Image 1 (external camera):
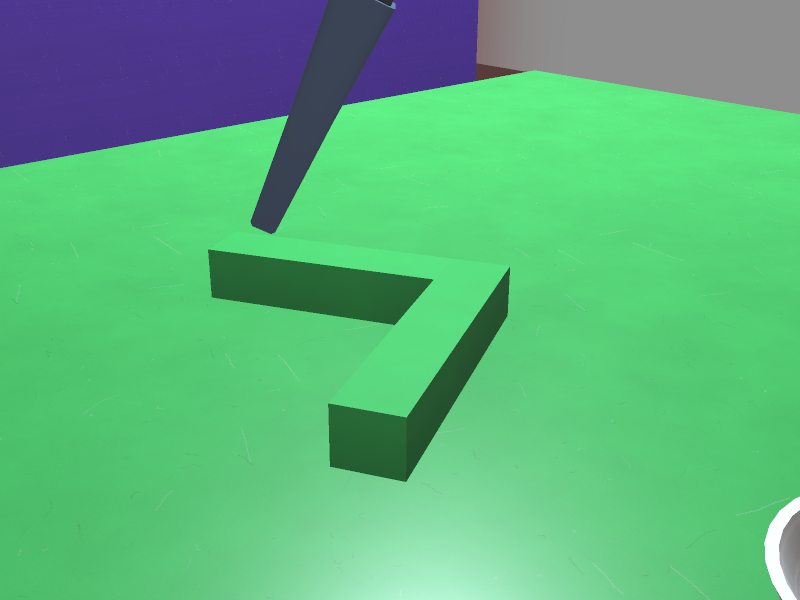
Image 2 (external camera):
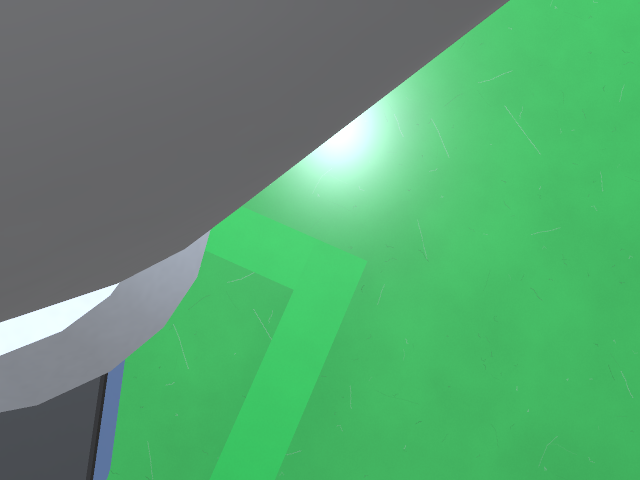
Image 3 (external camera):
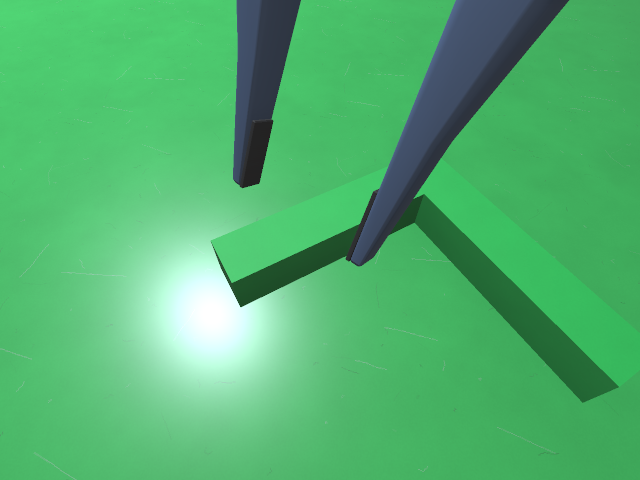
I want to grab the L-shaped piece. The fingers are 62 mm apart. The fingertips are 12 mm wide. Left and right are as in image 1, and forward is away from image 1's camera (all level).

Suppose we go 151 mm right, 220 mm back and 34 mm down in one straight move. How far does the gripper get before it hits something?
About 251 mm
